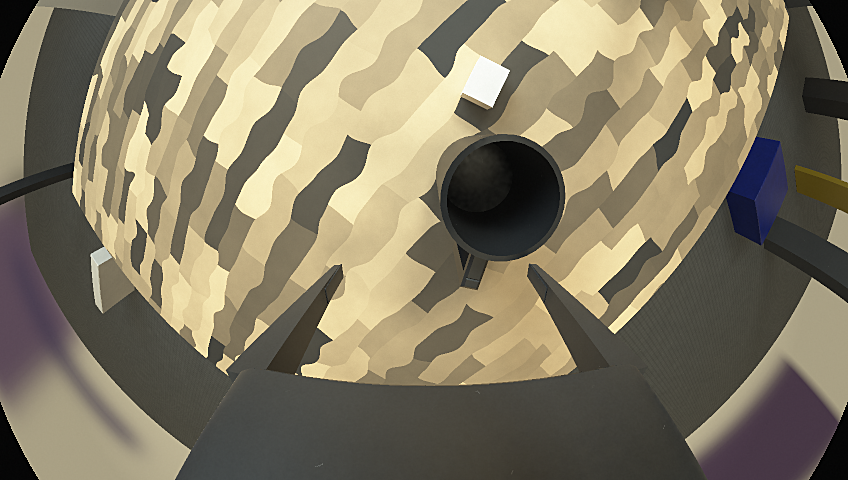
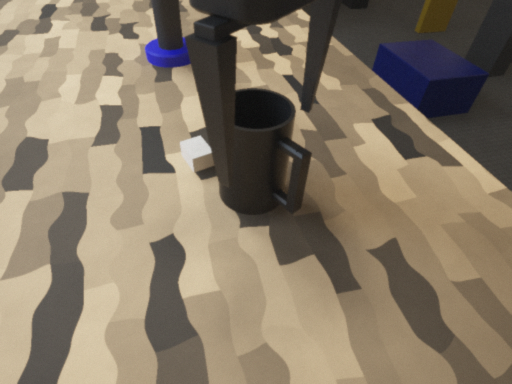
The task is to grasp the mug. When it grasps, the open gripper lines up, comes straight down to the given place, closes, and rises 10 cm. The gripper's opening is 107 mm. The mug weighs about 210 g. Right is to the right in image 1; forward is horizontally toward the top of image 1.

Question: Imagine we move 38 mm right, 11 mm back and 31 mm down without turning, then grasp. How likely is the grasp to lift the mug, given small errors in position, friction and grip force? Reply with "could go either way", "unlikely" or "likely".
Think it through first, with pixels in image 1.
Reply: Open fingertips: [411, 265] and [560, 263]
Their height above the table: 72 mm
Way in: clear.
The fingers overlap it by 16 mm from their tips.
Width at the pads: 11 mm
Once gripped, the pads press on it head-on.
Weight: about 210 g
Center of mass: [483, 192], 47 mm horizontally from the middle of where it's gripped
The pads can hold that.
Answer: likely
